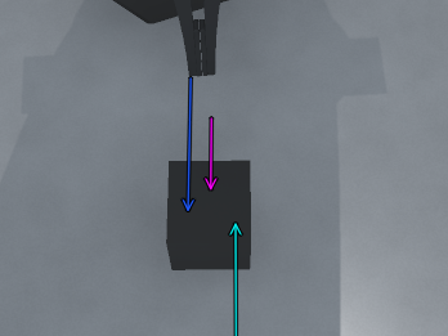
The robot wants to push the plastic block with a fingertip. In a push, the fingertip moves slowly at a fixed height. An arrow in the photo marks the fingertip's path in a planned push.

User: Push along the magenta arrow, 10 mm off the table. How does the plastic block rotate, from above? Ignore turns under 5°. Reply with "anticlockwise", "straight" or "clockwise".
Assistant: straight
